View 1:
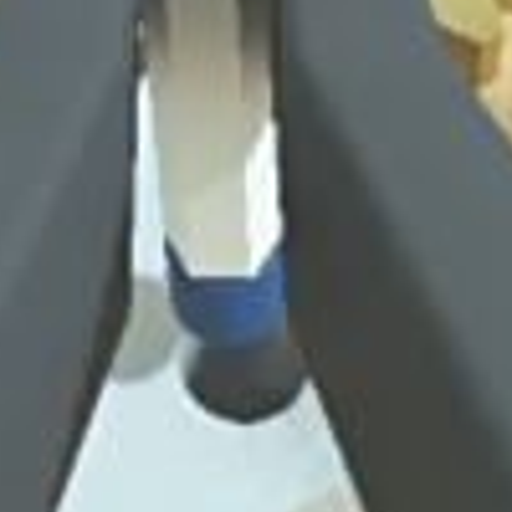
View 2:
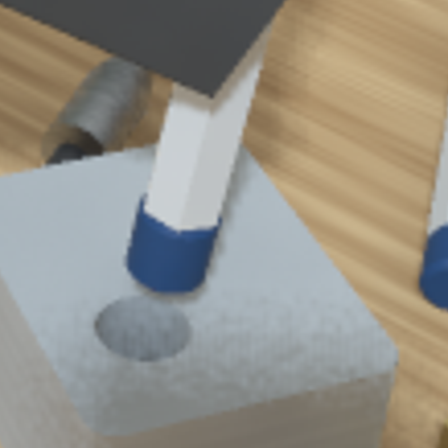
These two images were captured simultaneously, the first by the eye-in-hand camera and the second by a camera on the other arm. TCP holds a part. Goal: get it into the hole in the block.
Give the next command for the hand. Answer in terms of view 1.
Swing the part's top 6° to the near side, pivoting on its lower end. Shift the part 1 mm right and 2 mm to the near side. Then push it straight in.
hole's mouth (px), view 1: (244, 355)
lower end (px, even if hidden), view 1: (227, 296)
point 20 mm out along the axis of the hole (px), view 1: (243, 252)
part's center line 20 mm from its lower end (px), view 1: (217, 160)
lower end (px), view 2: (164, 273)
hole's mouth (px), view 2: (143, 328)
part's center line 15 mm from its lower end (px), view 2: (190, 174)
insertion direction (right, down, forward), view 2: [-0.01, 0.77, 0.64]
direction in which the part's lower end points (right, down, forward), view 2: [-0.12, 0.77, 0.63]
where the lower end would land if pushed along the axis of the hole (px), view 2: (158, 322)
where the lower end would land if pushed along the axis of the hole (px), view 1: (228, 335)
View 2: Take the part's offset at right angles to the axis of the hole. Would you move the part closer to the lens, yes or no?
Yes
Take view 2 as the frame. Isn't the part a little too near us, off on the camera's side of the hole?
No
